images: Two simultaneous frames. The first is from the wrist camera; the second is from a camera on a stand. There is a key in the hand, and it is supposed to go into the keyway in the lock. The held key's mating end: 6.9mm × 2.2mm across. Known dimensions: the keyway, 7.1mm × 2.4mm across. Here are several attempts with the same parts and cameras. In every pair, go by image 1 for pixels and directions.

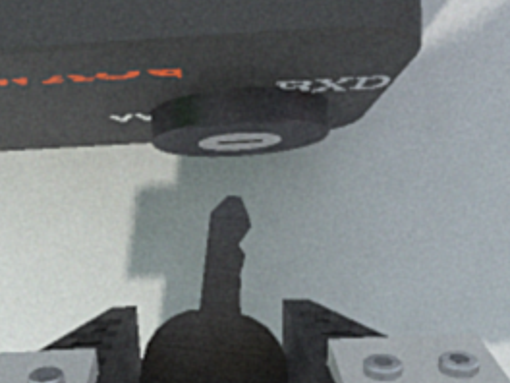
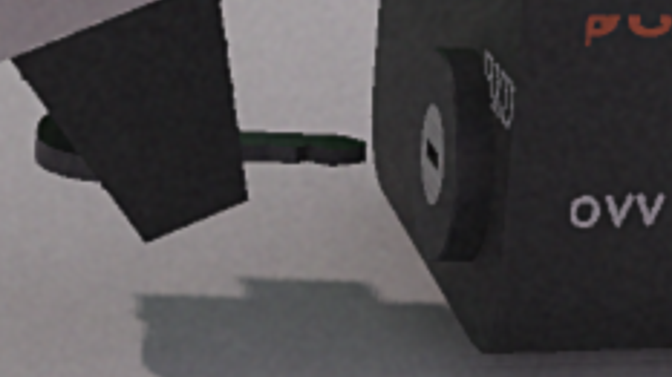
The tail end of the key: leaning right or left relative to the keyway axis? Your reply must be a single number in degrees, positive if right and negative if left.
-9

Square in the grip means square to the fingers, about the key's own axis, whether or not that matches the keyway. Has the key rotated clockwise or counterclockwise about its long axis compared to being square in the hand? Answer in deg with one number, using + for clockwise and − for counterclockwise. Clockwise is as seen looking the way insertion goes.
0

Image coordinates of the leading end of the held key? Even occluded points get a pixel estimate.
(234, 196)

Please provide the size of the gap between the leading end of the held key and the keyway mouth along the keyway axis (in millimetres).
8.5 mm

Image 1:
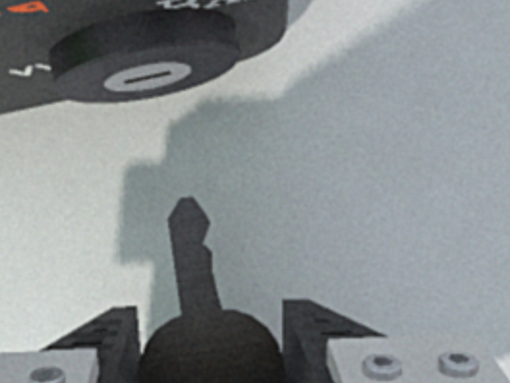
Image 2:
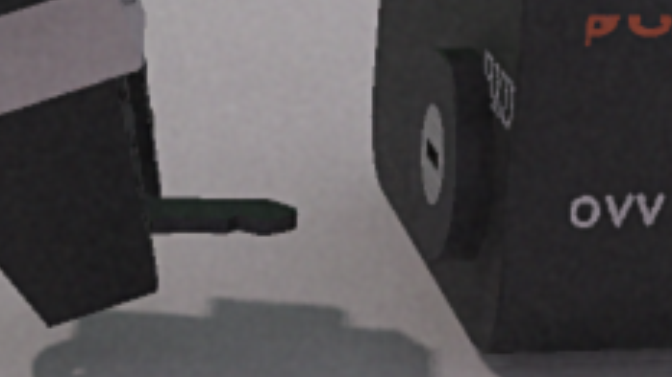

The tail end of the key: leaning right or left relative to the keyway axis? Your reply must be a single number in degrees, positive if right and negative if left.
-2

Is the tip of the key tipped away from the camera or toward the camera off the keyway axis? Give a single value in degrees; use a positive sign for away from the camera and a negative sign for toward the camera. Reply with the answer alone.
1

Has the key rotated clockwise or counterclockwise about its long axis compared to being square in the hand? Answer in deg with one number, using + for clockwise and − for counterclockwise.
0

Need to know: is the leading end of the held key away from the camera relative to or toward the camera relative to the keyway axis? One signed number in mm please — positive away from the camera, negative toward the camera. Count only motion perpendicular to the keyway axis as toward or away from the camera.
7.5

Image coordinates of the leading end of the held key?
(186, 197)

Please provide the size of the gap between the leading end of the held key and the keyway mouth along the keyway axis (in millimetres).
17.5 mm

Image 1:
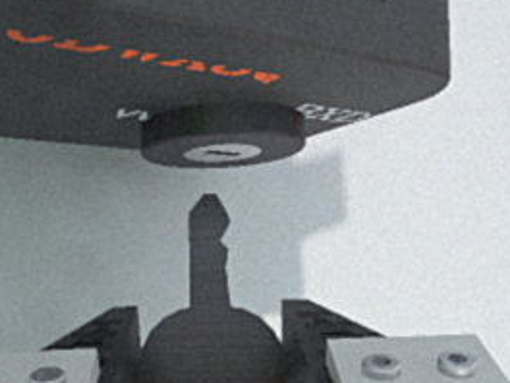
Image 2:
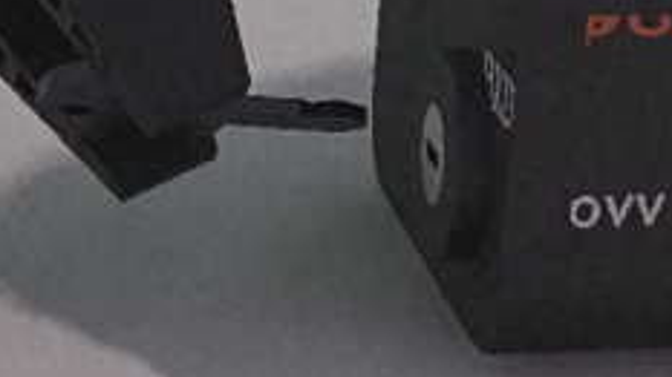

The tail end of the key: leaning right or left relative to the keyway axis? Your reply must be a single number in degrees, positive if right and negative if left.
-1

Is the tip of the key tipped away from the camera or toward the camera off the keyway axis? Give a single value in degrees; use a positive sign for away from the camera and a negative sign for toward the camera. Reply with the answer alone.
5

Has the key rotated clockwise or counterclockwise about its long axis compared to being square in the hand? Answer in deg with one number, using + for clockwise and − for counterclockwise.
0

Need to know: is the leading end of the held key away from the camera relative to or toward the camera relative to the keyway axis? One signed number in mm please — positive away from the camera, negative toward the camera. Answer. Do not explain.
-5.9

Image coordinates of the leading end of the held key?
(209, 195)

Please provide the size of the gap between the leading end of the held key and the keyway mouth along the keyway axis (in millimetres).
7.8 mm

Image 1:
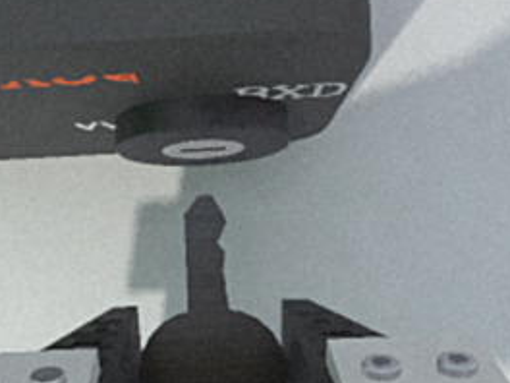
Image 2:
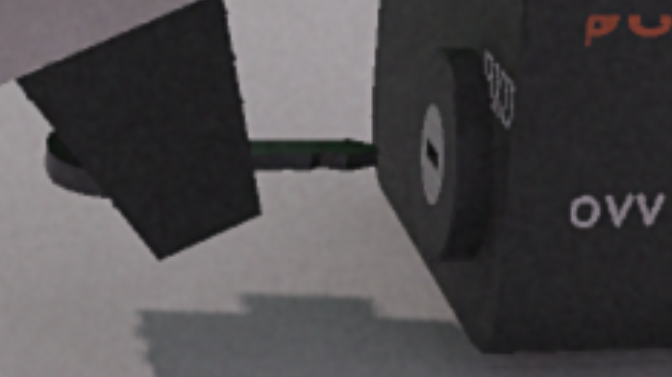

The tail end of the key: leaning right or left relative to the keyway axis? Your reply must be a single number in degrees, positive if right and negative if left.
0

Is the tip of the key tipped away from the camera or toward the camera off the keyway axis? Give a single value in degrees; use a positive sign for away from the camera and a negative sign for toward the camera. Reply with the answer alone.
0

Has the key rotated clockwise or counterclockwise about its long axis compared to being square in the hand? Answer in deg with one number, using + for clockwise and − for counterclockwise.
0

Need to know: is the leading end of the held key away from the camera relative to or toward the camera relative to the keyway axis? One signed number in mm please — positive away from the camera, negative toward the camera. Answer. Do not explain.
0.0

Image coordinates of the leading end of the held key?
(204, 195)

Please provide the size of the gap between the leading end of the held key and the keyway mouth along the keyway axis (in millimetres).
7.3 mm

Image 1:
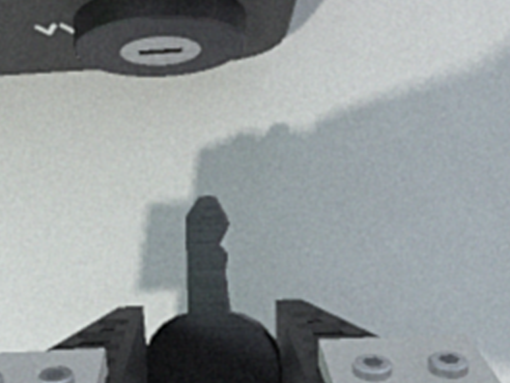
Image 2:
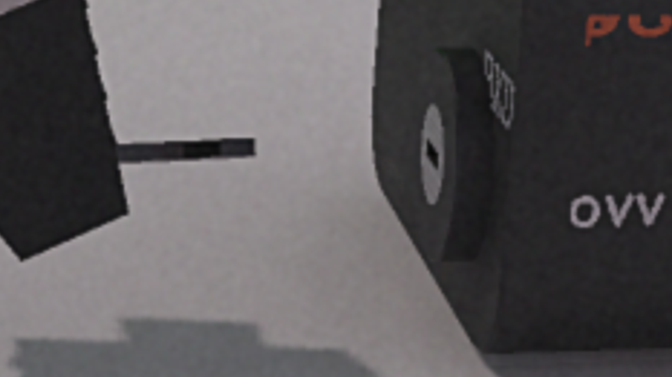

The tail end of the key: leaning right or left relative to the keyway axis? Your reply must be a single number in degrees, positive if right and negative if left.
-1

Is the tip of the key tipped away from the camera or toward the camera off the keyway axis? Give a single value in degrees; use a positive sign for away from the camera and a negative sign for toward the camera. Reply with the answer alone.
-3

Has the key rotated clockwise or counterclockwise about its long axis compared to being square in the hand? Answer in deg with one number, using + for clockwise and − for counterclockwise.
-21

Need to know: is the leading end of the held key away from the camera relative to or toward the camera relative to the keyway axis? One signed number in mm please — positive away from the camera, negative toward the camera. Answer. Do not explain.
-3.5

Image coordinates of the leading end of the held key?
(207, 196)

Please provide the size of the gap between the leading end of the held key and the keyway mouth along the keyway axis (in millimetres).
24.1 mm

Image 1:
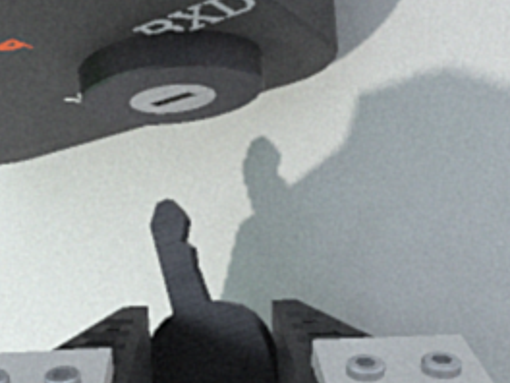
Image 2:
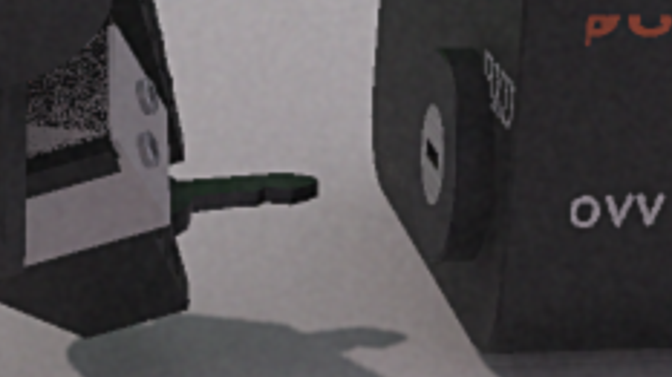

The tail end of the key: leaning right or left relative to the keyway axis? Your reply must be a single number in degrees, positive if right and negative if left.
9

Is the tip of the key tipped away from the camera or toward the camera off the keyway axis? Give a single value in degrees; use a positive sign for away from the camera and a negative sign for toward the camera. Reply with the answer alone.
6

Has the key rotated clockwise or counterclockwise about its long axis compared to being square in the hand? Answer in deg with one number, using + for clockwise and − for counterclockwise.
-32

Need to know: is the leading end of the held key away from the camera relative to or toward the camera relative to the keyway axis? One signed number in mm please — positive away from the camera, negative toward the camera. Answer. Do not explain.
9.7

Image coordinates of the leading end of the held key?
(165, 201)

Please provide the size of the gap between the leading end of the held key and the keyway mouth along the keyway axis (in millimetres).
13.4 mm
